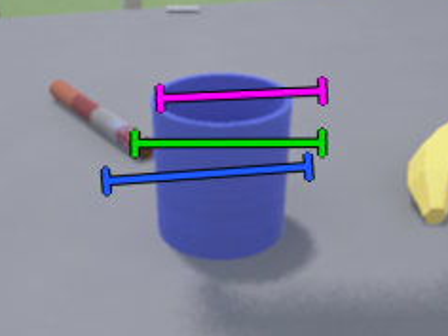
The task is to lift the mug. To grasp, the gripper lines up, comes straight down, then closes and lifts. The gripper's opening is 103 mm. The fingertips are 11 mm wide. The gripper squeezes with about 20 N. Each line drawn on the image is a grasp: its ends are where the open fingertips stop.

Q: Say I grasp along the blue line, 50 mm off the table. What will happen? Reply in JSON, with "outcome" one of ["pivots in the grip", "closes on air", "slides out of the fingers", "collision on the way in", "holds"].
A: {"outcome": "slides out of the fingers"}
